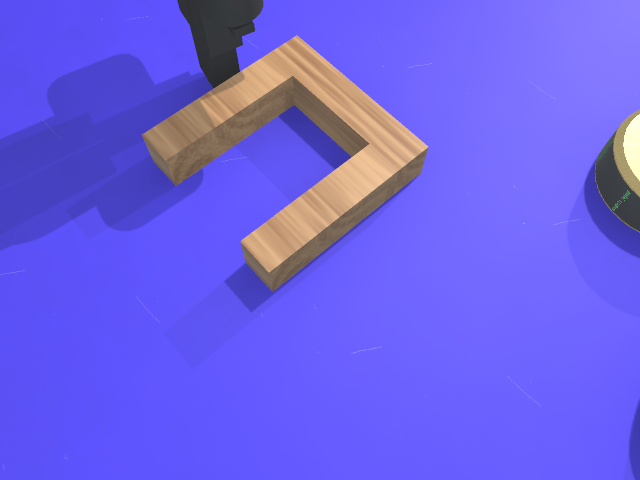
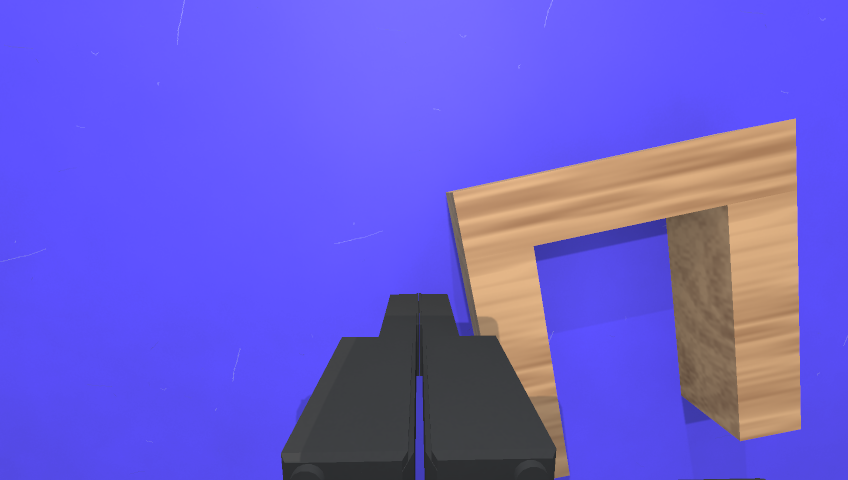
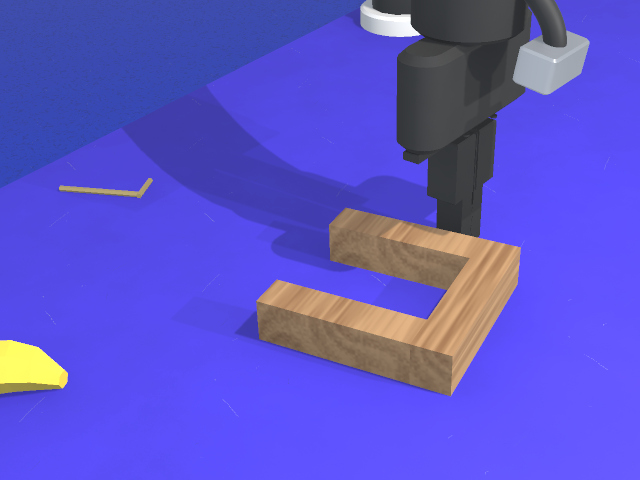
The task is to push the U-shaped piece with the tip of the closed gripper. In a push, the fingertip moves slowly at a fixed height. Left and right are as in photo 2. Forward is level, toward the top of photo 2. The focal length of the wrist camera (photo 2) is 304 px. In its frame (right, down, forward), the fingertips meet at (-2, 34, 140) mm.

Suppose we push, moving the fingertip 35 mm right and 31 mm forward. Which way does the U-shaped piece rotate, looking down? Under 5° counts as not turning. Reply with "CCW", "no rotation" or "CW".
CW
